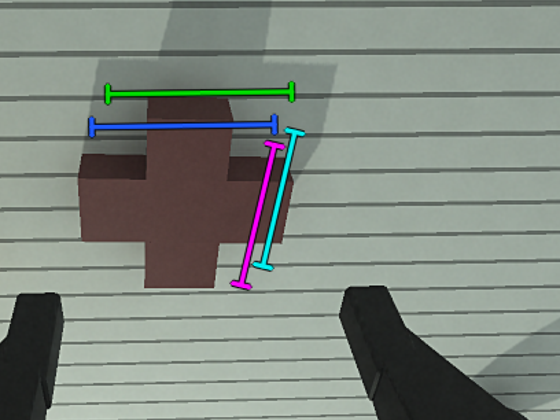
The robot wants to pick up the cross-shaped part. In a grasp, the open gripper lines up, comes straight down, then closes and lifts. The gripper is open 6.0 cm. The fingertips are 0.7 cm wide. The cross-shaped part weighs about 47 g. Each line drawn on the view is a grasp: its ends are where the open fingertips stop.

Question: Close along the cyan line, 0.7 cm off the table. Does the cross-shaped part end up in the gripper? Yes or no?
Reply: Yes
